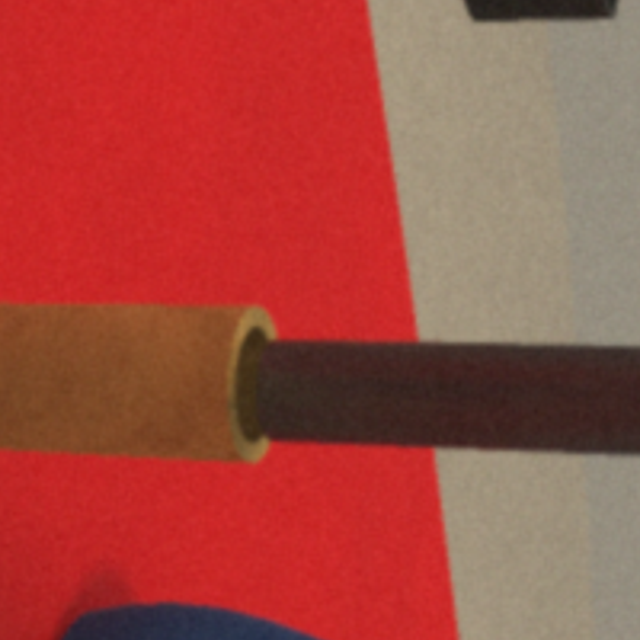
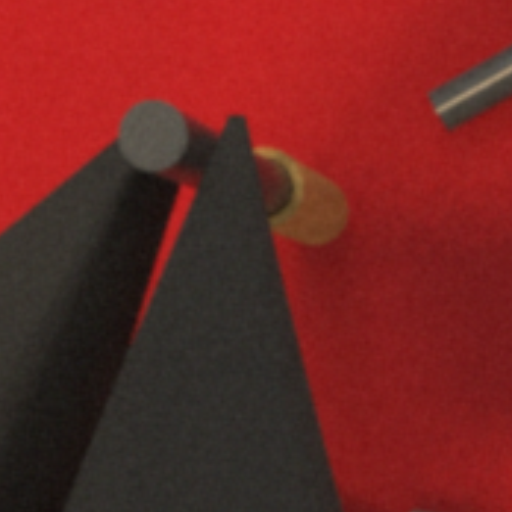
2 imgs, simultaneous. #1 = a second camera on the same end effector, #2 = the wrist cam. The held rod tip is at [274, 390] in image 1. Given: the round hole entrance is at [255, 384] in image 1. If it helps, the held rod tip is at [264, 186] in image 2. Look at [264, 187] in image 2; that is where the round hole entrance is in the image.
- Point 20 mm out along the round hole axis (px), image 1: [537, 394]
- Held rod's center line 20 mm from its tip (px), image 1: [558, 398]
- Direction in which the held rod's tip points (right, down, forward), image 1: [-0.93, -0.03, 0.36]
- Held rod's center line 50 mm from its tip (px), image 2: [164, 140]
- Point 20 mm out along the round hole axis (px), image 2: [231, 172]
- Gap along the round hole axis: 1.4 mm
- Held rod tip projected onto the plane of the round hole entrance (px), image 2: [266, 187]
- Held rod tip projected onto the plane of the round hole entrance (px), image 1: [255, 389]
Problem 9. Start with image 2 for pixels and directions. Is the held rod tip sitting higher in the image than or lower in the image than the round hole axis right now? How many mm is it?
0.0 mm
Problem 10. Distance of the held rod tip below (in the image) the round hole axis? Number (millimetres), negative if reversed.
0.0
